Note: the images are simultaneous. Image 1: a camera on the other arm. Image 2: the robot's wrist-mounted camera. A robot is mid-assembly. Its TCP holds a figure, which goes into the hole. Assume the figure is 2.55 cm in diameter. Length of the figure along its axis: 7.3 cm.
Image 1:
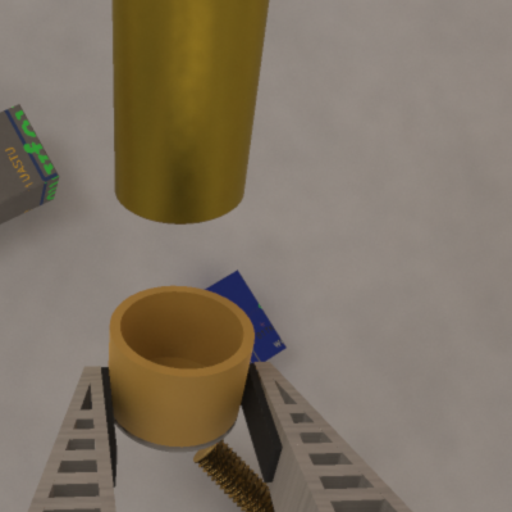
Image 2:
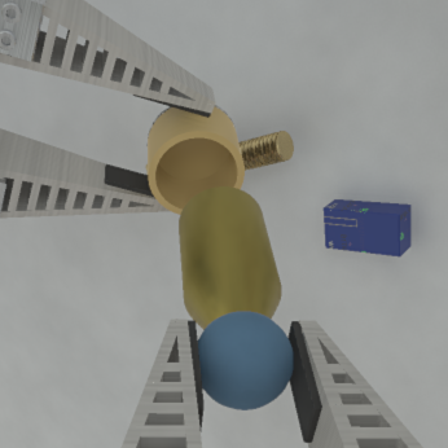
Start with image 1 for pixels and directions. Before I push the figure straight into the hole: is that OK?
No. Swing the figure's back end 2° right and 2° away from the camera, pivoting on its leading end. Shift the figure 3.8 mm right and 3.7 mm toward the camera. Then slide it straight in.
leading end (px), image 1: (178, 190)
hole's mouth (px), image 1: (181, 327)
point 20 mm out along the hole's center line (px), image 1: (191, 251)
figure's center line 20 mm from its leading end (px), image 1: (184, 90)
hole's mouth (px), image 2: (196, 175)
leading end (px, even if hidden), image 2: (220, 223)
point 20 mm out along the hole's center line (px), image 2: (200, 207)
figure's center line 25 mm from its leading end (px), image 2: (228, 270)
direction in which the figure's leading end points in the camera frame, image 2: [0.00, -0.62, 0.79]
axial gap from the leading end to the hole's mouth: 31.4 mm
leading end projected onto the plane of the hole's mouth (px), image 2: (211, 171)
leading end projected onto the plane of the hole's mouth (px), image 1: (165, 315)
